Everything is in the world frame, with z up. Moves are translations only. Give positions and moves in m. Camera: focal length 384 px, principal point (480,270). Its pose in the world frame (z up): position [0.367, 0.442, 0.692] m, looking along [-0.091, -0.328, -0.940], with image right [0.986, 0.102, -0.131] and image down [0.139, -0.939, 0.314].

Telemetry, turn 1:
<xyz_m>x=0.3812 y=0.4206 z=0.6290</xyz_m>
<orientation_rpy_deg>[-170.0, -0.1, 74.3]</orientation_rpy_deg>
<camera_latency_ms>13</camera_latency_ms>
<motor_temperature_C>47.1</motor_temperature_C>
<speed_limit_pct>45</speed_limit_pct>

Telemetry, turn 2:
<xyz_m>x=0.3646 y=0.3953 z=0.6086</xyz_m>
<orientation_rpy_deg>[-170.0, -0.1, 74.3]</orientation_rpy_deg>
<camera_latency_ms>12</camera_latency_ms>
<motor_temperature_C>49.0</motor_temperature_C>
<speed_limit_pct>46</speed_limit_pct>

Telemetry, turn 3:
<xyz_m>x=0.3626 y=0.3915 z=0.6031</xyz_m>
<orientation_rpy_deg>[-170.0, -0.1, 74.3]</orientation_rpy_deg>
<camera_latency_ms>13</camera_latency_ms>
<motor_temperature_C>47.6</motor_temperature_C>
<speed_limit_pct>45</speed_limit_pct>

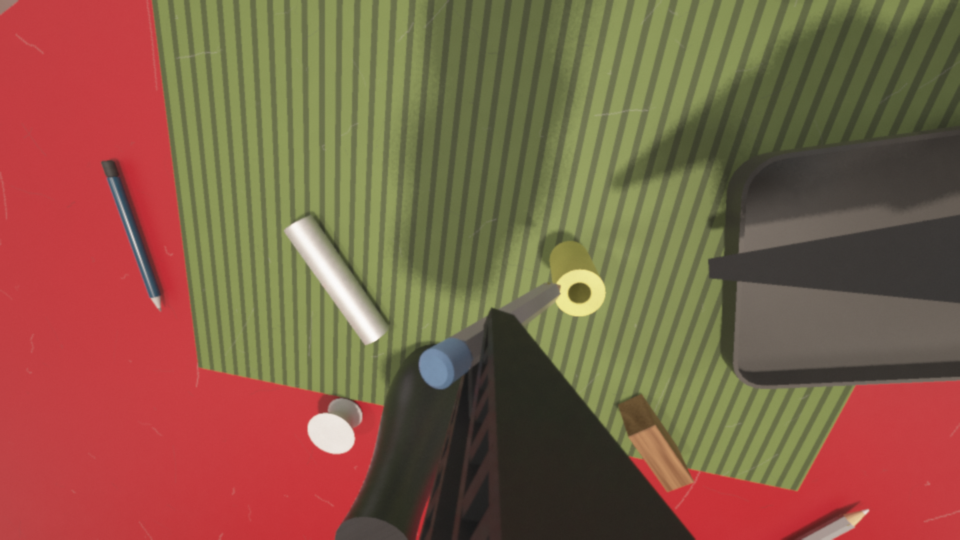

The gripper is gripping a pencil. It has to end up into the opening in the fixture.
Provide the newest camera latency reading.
13 ms
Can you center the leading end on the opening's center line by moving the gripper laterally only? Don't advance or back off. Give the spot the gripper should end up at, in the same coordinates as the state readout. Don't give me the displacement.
x=0.3753 y=0.3810 z=0.6031
